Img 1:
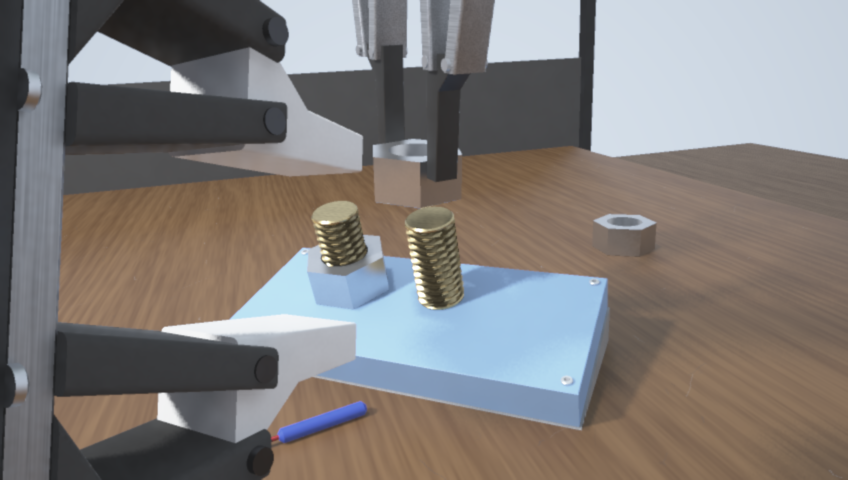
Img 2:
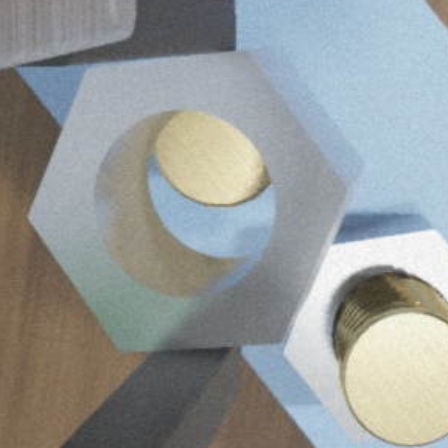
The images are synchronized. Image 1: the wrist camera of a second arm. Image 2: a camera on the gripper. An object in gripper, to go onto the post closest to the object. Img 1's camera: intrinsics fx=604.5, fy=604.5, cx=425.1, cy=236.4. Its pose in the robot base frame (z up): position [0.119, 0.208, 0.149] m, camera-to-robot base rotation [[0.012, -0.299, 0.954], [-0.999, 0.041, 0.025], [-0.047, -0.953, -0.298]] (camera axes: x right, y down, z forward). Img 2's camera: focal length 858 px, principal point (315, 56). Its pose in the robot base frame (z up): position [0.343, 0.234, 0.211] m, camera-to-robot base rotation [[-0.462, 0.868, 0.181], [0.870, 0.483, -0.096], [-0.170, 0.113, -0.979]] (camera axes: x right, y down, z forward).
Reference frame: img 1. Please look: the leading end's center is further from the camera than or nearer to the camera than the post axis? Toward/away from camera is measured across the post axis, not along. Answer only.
further
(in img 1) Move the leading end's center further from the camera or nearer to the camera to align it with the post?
nearer
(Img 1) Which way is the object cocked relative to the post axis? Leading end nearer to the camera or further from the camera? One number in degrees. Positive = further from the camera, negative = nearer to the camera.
-7.6
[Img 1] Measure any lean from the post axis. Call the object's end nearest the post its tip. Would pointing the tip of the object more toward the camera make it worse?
Yes
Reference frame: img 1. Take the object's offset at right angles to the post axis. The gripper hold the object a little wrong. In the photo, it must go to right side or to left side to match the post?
Right side
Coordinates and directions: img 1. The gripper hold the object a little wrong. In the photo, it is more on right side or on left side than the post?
Left side
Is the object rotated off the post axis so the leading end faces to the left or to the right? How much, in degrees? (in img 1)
8.0° left
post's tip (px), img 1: (429, 217)
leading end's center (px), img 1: (416, 193)
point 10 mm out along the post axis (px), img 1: (426, 198)
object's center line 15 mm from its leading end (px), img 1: (416, 161)
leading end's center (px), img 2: (224, 178)
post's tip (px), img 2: (219, 139)
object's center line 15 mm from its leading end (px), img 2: (195, 196)
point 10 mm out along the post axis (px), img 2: (213, 143)
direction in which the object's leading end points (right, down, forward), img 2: [0.17, -0.03, 0.99]
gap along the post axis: 11.5 mm
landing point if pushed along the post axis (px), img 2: (231, 170)
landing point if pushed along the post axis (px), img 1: (420, 215)
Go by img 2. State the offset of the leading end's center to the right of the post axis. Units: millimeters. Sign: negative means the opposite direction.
1.9
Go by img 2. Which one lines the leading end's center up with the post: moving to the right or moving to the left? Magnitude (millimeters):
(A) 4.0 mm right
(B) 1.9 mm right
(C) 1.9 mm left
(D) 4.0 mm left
C
